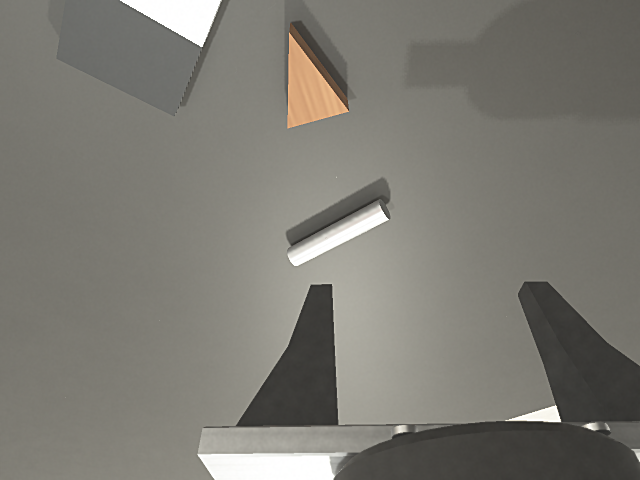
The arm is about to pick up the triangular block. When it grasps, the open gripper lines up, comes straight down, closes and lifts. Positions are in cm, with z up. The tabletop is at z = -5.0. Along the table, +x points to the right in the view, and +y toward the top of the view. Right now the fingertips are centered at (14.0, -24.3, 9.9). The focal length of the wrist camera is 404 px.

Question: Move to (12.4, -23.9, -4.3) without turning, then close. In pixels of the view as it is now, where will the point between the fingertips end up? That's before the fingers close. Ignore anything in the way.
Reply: (346, 77)

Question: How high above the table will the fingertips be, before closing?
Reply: 0.7 cm

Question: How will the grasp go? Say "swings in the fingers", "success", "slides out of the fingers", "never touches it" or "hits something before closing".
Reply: hits something before closing

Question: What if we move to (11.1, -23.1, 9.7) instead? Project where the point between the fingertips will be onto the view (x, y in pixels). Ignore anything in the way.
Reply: (330, 257)

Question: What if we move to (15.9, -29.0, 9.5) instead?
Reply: (449, 355)

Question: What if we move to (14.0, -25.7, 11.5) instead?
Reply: (427, 362)

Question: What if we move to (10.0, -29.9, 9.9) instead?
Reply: (300, 376)

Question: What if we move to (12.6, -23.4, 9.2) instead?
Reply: (379, 252)

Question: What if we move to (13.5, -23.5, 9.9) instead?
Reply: (412, 273)

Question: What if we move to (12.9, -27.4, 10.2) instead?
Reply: (380, 350)

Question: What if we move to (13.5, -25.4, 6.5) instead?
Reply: (388, 236)
